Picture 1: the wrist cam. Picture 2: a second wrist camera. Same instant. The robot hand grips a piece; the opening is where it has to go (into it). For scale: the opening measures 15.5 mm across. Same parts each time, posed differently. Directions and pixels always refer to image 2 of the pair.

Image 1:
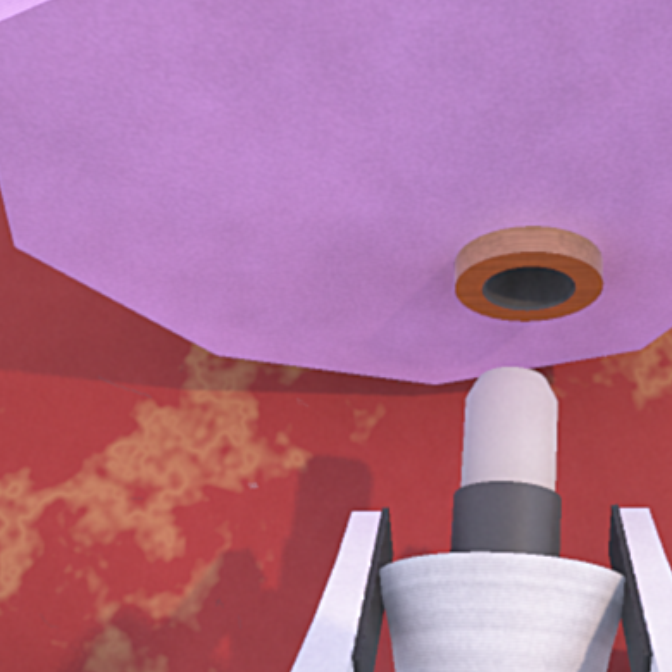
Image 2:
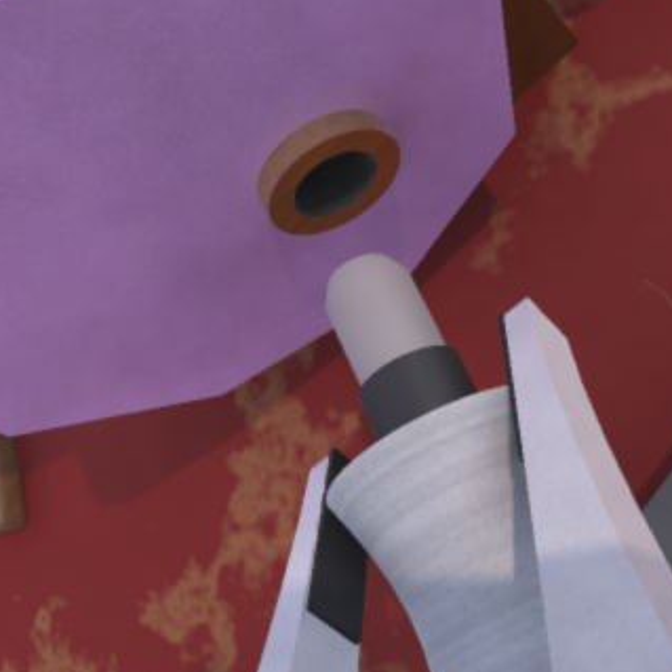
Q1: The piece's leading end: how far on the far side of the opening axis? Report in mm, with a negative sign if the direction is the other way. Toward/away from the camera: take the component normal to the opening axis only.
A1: -3
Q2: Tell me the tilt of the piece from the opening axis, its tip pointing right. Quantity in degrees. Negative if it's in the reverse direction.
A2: 4.6
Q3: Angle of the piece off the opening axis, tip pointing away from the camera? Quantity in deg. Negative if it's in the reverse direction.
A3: 3.0
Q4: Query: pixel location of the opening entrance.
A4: (336,185)
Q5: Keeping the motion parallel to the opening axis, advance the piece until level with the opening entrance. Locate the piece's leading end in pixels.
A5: (308,190)

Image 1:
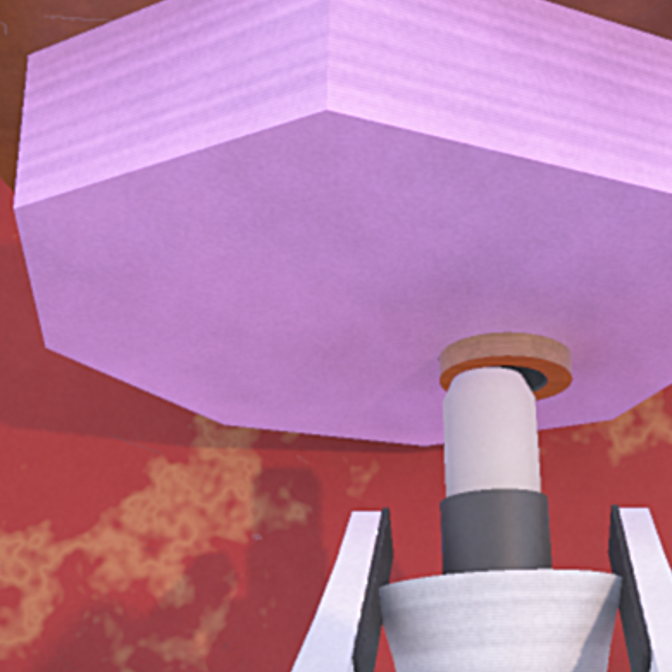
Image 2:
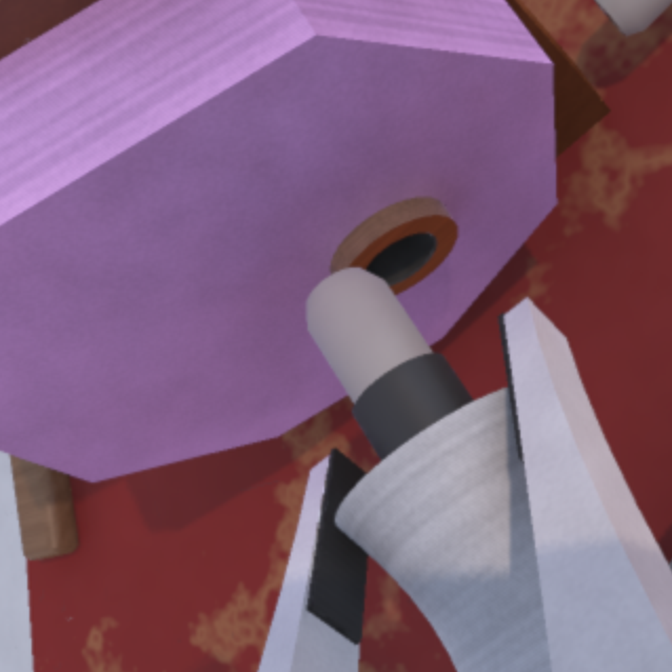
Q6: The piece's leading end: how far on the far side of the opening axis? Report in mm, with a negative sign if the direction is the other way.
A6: -24
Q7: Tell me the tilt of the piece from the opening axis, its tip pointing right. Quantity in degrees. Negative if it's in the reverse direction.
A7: -2.2
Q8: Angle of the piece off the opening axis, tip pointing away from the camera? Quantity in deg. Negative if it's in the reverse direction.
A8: 0.4
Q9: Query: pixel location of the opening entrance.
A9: (400,261)
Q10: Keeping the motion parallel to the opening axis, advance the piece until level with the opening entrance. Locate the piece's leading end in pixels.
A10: (309,244)

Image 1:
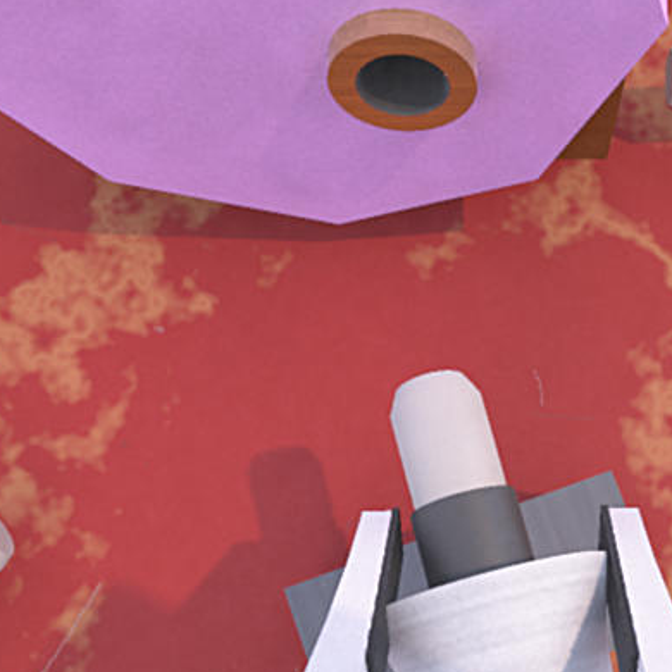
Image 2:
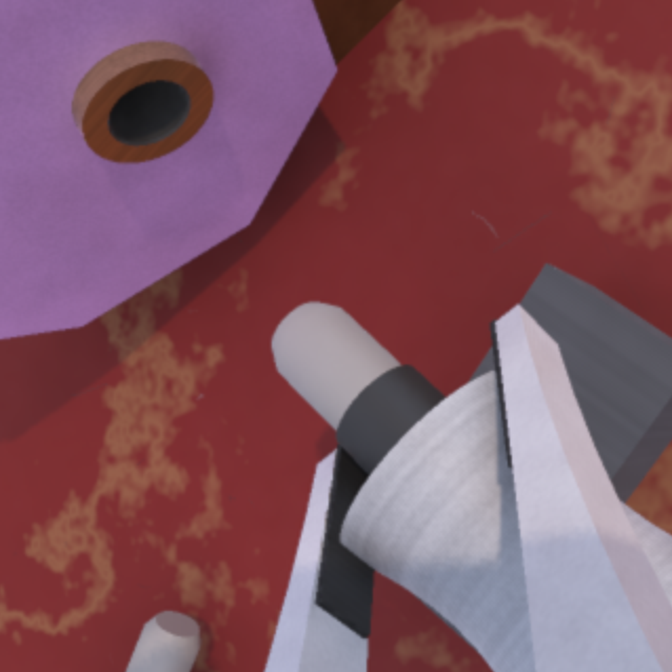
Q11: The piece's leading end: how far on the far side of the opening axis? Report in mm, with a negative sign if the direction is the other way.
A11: -4
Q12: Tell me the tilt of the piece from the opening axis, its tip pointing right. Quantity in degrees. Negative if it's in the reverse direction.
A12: -12.8
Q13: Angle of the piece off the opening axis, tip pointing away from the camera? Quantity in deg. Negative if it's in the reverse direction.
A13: 7.6
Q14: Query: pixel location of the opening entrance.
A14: (150,114)
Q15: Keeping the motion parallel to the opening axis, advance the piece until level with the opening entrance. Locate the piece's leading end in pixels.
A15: (157,91)

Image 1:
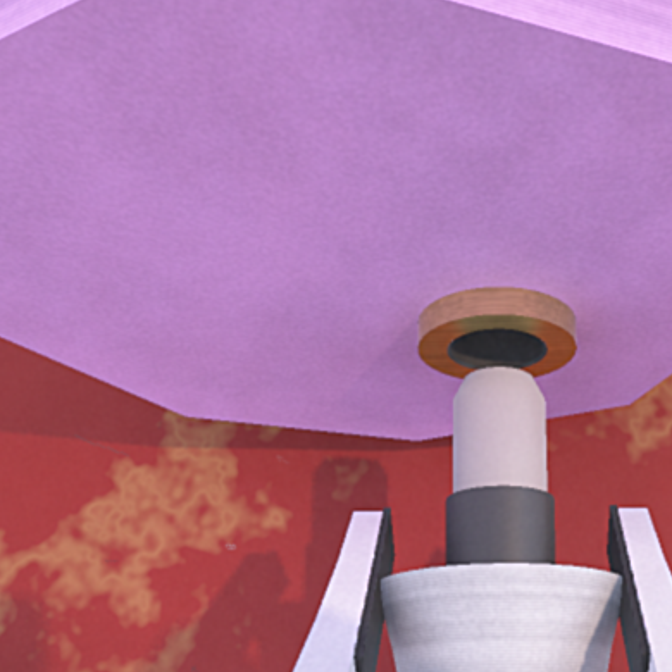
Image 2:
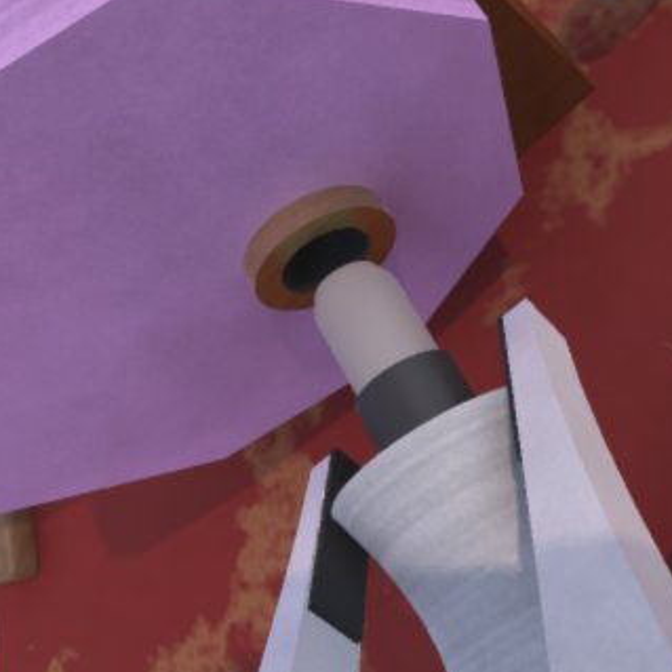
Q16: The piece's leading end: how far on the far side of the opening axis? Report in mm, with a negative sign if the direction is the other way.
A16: 2
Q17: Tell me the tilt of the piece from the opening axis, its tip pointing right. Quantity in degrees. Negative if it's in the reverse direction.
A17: 0.0
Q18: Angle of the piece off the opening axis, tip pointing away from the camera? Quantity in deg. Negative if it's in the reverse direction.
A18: 0.0
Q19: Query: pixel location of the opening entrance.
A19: (327,261)
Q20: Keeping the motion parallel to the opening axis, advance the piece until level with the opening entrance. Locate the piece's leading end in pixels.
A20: (334,263)

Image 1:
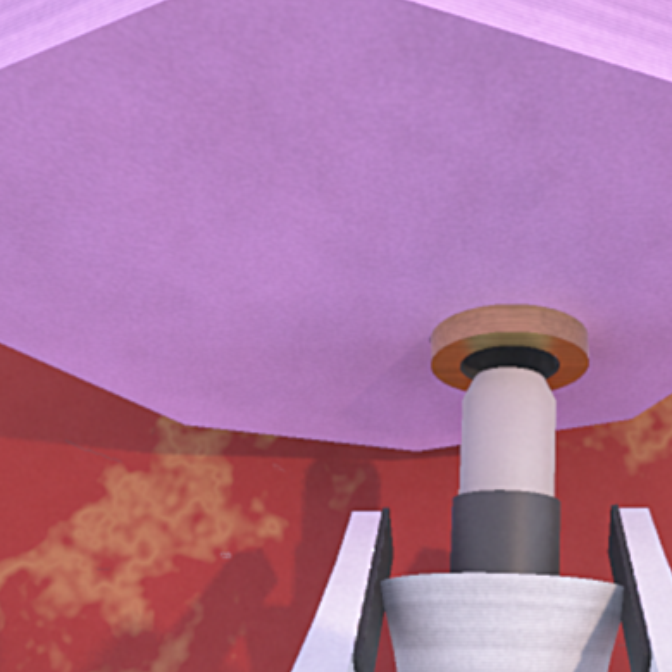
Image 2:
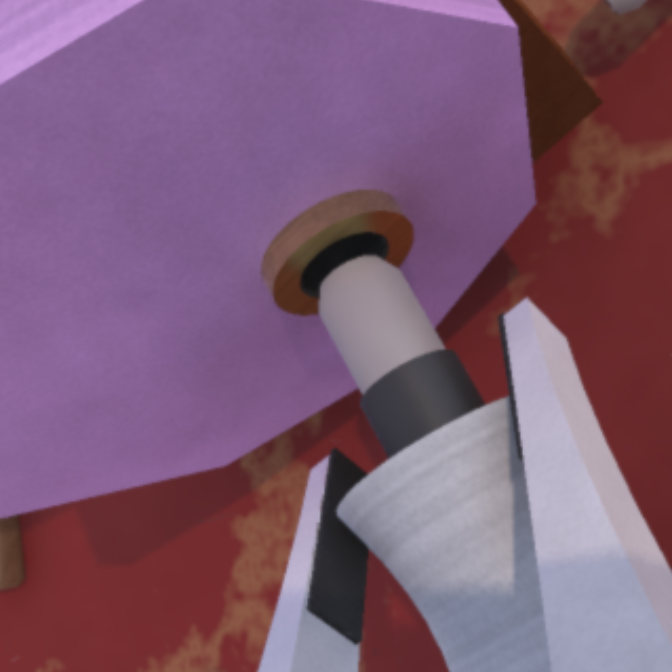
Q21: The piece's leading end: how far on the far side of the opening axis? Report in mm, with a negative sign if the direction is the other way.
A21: 0
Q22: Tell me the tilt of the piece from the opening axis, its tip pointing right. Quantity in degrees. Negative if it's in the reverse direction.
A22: 1.1
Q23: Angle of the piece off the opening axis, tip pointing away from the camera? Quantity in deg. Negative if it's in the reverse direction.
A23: -3.6
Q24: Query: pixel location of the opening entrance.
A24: (345,266)
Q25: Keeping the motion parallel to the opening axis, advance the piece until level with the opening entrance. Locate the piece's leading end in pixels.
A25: (344,266)

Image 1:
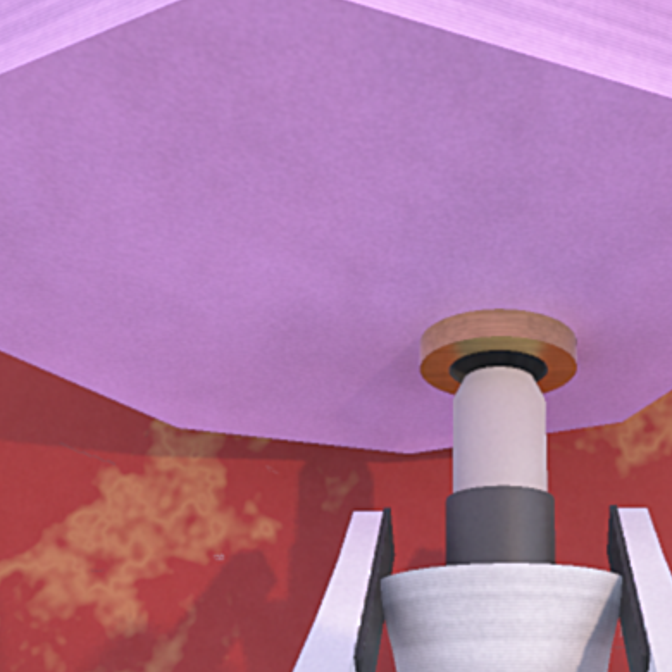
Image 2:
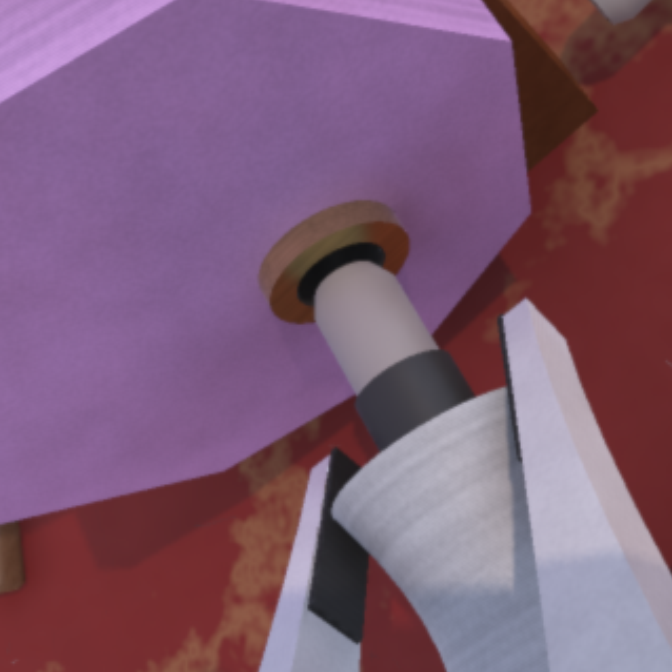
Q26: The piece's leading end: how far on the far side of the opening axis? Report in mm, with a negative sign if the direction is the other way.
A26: 0
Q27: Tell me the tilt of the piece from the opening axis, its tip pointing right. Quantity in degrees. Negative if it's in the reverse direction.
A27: 0.0
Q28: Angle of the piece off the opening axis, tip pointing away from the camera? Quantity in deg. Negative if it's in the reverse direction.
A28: 0.0
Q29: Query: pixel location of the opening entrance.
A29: (341,275)
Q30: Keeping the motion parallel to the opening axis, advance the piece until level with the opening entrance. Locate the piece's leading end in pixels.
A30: (341,275)
